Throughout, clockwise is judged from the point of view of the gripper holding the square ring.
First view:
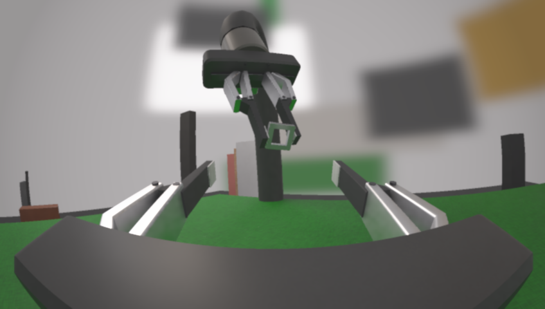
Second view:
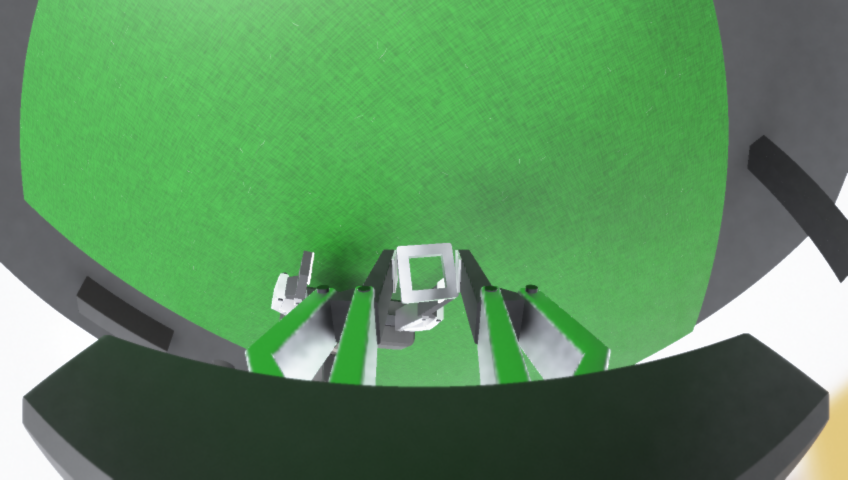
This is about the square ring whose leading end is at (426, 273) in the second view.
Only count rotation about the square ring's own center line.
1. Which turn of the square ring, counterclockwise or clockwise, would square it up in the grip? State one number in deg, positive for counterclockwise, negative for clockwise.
-7
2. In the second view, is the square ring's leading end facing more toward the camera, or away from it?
Away
